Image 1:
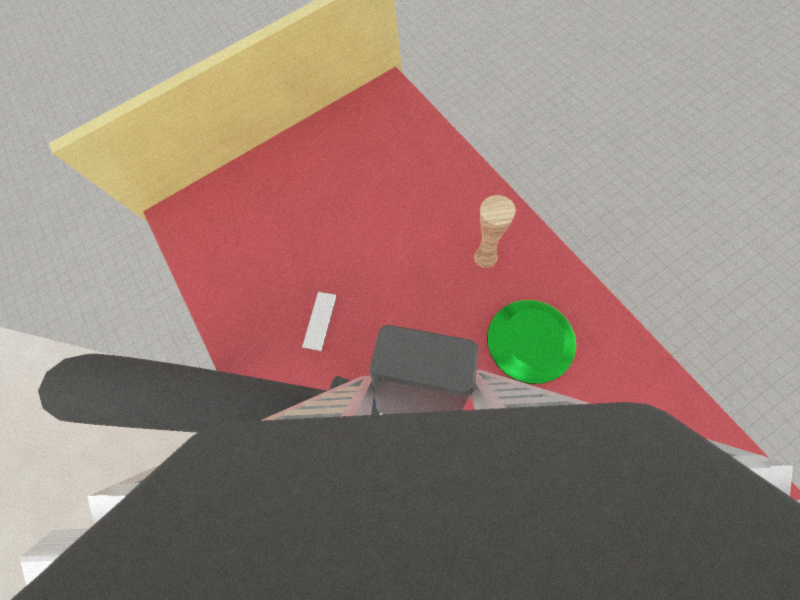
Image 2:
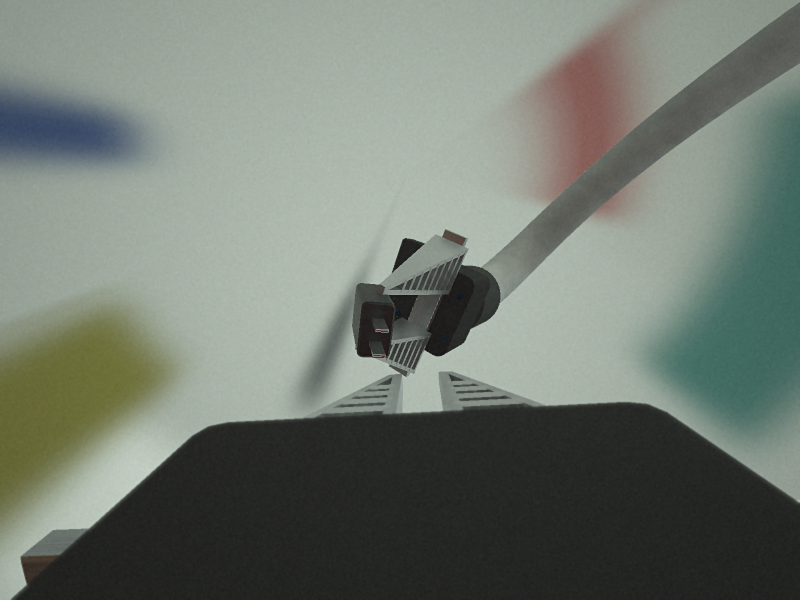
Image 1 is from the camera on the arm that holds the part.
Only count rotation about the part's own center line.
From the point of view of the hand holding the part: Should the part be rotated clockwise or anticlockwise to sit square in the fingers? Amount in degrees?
13 degrees anticlockwise
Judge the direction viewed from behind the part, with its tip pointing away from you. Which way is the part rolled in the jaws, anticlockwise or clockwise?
clockwise
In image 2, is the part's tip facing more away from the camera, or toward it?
toward
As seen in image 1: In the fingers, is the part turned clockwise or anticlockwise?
clockwise
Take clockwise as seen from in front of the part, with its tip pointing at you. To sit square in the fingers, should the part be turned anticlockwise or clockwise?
clockwise
